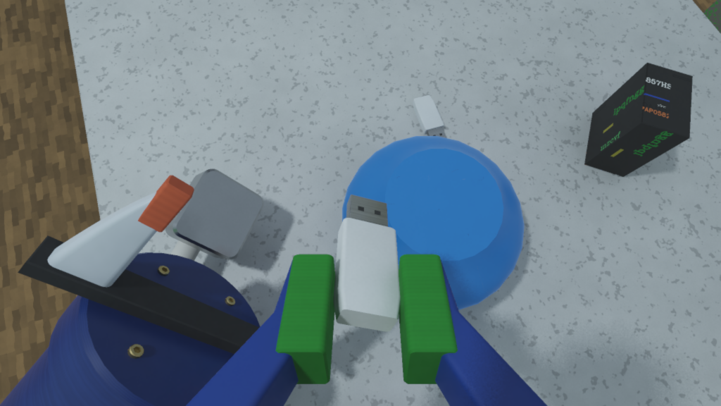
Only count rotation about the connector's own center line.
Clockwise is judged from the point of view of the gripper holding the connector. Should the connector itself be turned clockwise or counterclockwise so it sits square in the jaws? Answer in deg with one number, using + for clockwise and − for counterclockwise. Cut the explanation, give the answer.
-18.4
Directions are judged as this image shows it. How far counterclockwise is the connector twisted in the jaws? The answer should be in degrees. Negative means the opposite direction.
-18.4
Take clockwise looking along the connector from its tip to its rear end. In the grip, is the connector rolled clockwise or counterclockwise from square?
Counterclockwise
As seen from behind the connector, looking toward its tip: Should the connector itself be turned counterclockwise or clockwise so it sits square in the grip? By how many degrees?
Counterclockwise, 18.4°
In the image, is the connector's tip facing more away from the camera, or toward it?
Away
